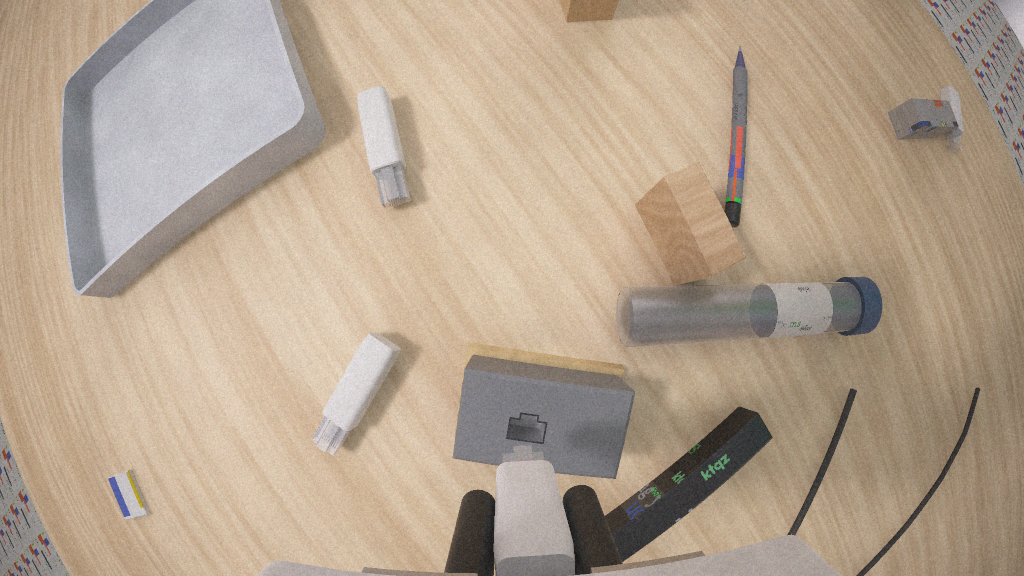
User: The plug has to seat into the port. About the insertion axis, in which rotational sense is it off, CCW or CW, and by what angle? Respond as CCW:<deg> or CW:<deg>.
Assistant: CCW:11
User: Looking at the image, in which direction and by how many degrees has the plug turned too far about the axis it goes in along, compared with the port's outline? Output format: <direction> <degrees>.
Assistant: counterclockwise 11
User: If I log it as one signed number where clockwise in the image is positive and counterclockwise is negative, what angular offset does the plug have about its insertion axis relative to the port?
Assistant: -11°
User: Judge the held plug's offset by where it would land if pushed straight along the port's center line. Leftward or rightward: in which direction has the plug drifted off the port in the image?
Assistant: Leftward
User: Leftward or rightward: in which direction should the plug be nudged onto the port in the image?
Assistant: Rightward
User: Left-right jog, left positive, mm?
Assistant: -1.7 mm
